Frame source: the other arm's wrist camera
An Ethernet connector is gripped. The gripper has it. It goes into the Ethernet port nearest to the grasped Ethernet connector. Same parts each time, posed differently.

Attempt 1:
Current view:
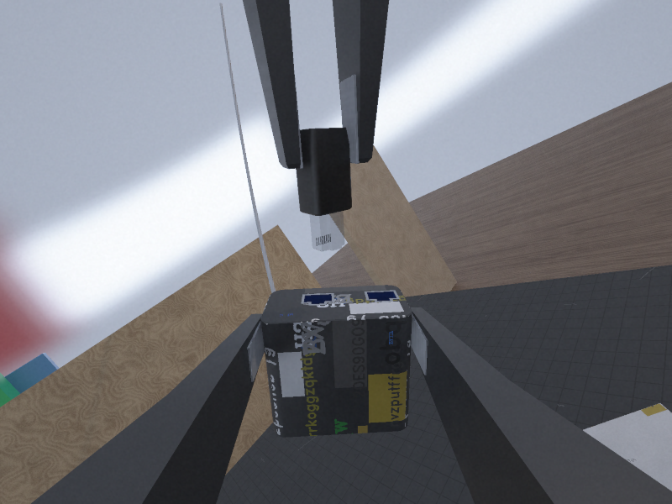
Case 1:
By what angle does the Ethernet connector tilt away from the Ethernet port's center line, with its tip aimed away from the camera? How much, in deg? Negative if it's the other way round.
2.2
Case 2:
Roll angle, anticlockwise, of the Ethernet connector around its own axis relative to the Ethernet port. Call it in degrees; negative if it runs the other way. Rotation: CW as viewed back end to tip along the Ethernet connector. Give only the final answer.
36.5
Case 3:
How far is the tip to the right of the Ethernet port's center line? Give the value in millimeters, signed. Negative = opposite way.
6
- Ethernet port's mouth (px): (317, 298)
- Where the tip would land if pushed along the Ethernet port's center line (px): (331, 302)

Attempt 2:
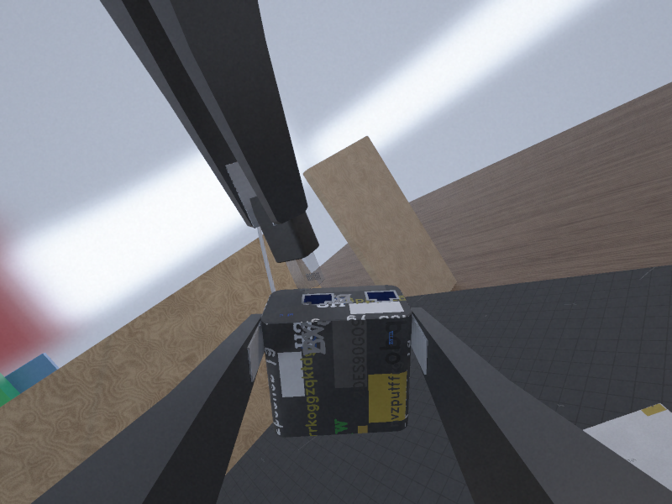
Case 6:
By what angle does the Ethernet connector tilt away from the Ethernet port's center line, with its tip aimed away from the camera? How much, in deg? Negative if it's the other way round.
-2.2
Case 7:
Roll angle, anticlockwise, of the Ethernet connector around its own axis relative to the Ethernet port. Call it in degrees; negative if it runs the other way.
-31.4
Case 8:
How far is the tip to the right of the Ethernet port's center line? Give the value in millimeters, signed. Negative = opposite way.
-3
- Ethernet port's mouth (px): (317, 298)
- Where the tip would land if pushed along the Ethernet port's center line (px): (311, 295)

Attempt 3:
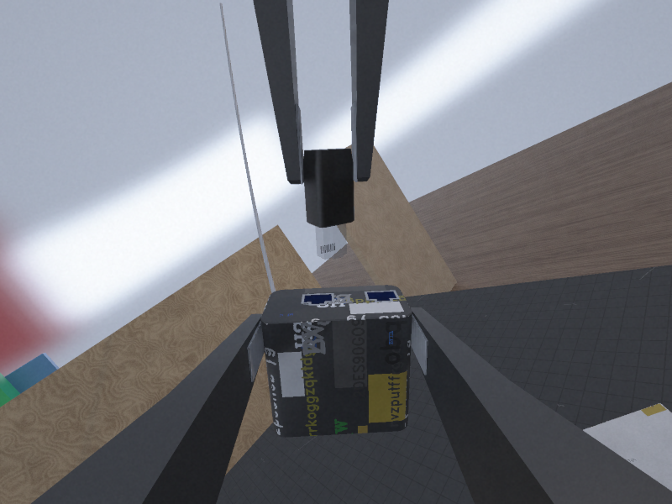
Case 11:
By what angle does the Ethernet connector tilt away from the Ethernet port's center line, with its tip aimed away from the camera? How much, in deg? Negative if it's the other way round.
2.6
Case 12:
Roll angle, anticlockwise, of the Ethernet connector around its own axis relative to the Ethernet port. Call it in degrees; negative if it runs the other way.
30.8
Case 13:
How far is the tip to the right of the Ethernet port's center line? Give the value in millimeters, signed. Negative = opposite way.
7
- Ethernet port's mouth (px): (317, 298)
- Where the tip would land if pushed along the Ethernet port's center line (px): (333, 292)
